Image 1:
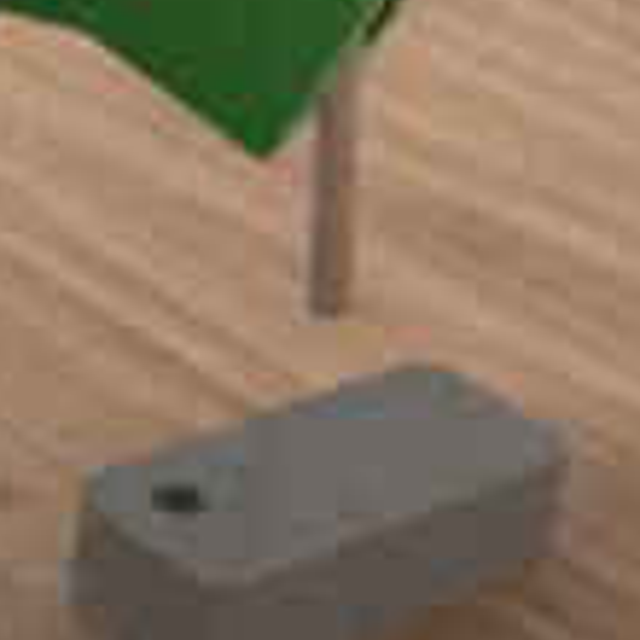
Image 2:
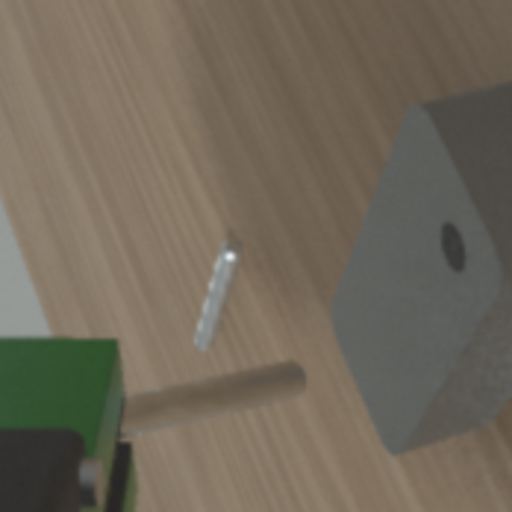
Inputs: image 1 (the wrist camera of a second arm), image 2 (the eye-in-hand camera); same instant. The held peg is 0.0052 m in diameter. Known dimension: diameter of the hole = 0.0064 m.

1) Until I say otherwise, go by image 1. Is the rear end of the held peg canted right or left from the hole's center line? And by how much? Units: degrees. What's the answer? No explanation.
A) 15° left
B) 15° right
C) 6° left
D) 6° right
C
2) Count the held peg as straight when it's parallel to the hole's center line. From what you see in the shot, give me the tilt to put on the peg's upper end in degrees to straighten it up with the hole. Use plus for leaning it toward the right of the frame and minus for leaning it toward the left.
6°
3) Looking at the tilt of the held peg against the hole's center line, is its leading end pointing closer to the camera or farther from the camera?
Farther
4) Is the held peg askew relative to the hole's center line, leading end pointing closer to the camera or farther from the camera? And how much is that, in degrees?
Farther, 7°
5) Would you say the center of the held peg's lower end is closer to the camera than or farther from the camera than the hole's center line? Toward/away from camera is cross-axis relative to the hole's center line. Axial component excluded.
Farther
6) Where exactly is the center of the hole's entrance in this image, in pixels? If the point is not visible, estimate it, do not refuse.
(177, 500)
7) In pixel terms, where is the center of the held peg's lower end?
(329, 312)
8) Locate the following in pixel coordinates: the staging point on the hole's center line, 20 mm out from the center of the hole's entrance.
(196, 346)
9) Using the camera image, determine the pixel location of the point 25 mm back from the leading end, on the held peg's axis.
(336, 122)
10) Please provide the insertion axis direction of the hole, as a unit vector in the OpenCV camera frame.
[-0.08, 0.82, 0.56]
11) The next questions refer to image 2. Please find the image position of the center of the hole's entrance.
(453, 247)
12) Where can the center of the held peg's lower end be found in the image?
(300, 377)
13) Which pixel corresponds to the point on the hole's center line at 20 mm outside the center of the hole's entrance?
(303, 288)
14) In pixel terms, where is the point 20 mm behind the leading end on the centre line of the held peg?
(160, 408)
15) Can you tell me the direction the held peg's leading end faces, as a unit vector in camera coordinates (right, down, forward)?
[0.87, -0.21, 0.44]
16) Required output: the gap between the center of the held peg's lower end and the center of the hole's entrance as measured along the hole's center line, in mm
17 mm
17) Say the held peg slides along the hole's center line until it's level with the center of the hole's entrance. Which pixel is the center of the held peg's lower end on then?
(414, 343)
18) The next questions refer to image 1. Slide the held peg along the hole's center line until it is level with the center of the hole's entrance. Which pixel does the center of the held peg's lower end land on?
(310, 439)
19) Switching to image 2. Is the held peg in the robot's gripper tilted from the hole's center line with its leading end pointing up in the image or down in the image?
Down
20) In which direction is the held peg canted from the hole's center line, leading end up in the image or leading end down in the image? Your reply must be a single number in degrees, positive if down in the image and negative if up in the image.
4
